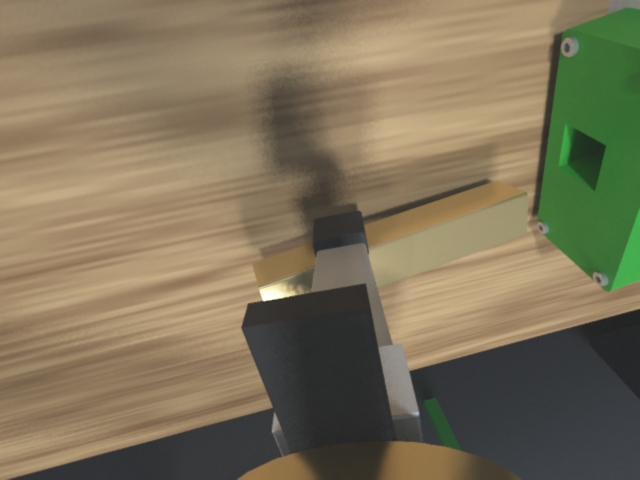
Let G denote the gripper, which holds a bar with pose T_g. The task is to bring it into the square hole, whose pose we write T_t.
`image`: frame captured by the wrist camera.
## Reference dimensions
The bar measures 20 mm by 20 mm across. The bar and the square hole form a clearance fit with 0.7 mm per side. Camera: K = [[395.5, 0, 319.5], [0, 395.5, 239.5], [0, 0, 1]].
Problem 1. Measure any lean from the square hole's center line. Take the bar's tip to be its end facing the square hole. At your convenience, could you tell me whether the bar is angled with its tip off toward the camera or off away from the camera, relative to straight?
Away

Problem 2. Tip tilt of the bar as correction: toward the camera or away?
As correction, the tip should be tilted 9° toward the camera.

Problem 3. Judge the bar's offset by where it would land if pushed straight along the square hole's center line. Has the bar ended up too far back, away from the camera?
Yes

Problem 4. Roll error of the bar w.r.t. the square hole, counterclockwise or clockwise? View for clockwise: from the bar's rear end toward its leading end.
counterclockwise

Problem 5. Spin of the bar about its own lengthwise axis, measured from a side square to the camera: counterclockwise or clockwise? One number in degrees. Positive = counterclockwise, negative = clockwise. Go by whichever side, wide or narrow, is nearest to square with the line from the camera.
-32

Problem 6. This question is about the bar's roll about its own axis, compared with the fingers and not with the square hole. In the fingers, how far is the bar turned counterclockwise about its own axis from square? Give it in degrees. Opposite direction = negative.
0

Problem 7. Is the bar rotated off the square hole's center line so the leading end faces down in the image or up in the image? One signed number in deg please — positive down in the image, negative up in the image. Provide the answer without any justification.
1

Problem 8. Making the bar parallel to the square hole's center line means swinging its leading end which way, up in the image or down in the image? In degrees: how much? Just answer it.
up, 1°

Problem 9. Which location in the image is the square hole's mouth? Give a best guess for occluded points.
(580, 157)

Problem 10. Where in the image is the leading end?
(510, 206)

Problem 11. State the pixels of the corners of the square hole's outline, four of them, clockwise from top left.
(565, 123), (606, 145), (594, 191), (558, 166)

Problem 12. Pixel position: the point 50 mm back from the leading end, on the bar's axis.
(408, 242)

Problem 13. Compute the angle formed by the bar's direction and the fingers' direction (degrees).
72°

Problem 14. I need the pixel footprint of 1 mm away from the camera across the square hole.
1.7

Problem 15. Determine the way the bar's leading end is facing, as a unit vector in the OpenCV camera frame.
[0.94, -0.32, 0.16]

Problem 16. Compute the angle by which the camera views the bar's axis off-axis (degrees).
55°

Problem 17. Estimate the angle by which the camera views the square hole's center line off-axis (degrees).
55°

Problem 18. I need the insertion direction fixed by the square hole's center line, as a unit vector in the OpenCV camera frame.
[0.94, -0.34, 0.01]

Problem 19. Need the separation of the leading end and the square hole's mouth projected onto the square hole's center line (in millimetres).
26.5 mm

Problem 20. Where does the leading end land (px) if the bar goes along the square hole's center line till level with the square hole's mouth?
(566, 186)

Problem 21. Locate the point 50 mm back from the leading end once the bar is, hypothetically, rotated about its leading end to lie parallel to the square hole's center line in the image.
(404, 246)

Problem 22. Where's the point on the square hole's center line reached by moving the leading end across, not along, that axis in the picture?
(519, 179)
